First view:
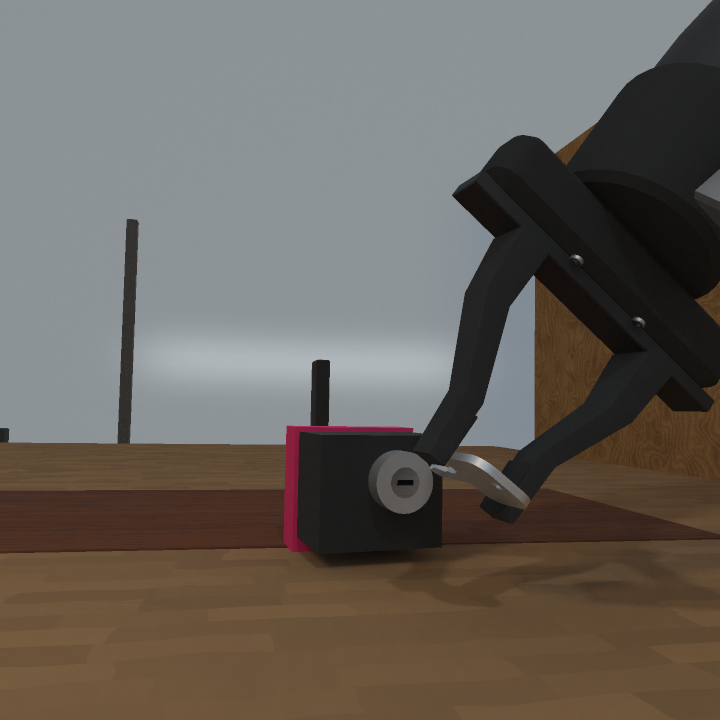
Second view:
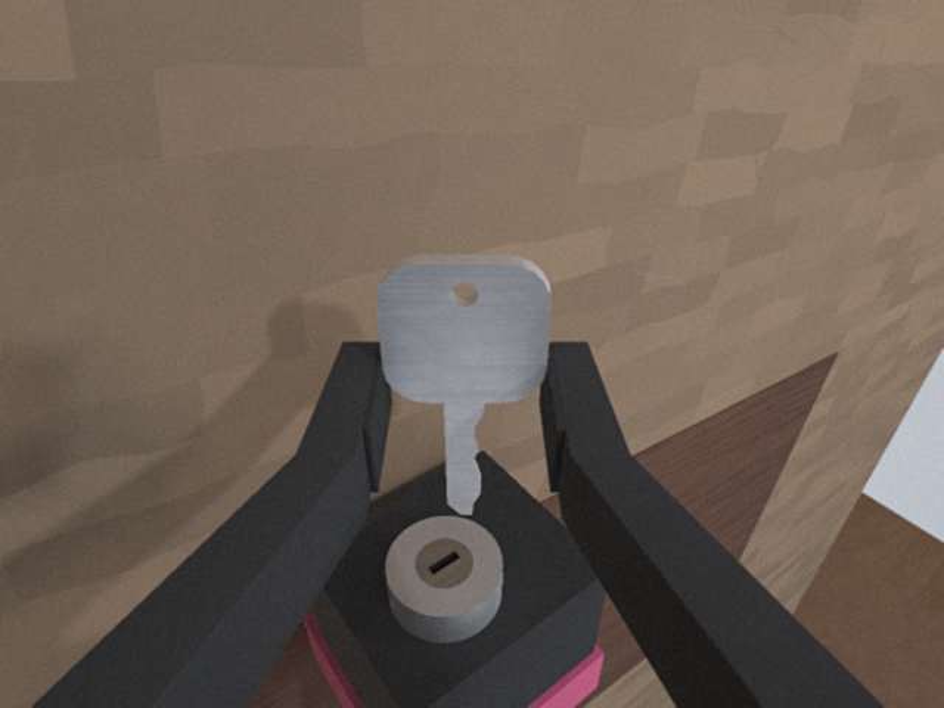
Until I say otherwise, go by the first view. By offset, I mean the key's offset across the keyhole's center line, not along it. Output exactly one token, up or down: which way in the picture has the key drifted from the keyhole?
up
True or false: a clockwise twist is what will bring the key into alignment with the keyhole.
False
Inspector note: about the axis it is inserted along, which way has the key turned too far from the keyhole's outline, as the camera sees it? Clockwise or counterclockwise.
clockwise
